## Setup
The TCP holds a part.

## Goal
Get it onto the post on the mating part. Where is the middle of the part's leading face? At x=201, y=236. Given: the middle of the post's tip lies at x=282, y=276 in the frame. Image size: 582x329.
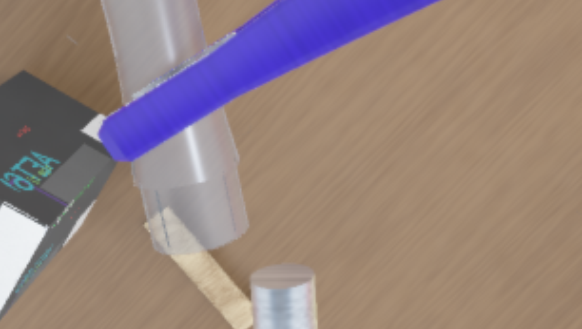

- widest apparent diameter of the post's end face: 65 px
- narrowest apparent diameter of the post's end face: 25 px
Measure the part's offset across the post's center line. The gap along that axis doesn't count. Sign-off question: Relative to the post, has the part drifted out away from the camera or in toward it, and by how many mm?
Out away from the camera, 3 mm
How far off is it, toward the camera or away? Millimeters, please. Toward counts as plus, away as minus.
-3 mm
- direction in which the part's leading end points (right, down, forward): [0.15, 0.96, 0.23]
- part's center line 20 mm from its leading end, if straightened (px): x=190, y=96
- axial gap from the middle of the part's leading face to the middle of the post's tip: 6 mm
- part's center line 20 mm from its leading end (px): x=171, y=97
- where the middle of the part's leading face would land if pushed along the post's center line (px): x=204, y=275
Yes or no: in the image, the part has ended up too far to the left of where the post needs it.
Yes
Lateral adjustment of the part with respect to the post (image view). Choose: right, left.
Right
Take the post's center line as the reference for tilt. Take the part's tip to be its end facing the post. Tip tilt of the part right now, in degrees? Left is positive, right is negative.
-7°
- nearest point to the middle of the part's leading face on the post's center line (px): x=279, y=237
